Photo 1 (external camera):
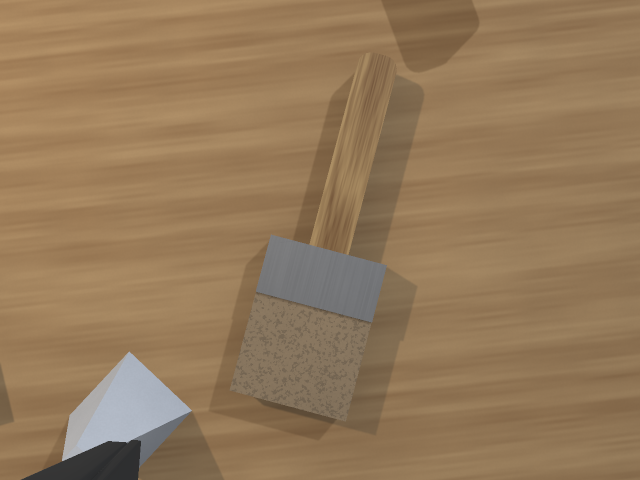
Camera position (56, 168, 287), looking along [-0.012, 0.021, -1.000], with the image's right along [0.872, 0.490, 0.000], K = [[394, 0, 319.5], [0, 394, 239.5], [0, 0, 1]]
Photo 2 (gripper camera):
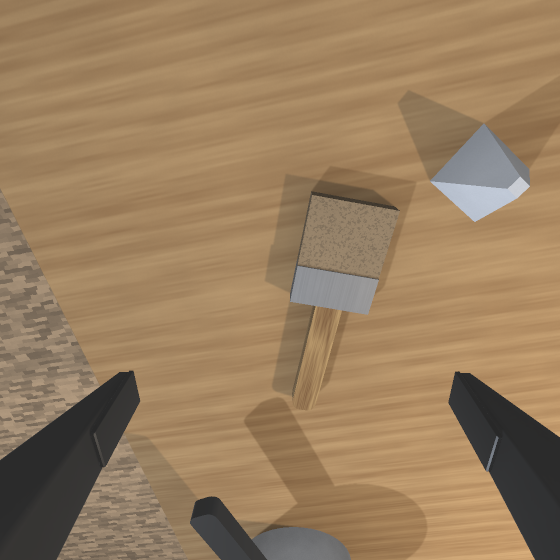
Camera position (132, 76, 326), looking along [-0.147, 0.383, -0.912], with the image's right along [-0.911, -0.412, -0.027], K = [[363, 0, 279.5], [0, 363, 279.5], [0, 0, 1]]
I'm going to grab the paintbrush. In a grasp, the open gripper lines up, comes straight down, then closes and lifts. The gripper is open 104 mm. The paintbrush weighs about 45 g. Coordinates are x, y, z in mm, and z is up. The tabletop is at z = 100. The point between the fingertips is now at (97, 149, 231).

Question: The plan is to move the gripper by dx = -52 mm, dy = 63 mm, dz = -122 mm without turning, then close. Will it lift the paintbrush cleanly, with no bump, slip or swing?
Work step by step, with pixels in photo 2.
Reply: Open fingertips: (248, 359) and (392, 359)
Their height above the table: 9 mm
Way in: clear.
The fingers overlap it by 3 mm from their tips.
Width at the pads: 19 mm
Once gripped, the pads press on it head-on.
Weight: about 45 g
Center of mass: (330, 294), 52 mm horizontally from the middle of where it's gripped
The pads can hold that.
Answer: Yes

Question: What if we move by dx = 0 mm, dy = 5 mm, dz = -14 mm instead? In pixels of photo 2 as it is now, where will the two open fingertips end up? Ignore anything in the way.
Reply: (148, 370) and (427, 371)

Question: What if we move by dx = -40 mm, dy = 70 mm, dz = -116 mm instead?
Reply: (228, 365) and (374, 365)
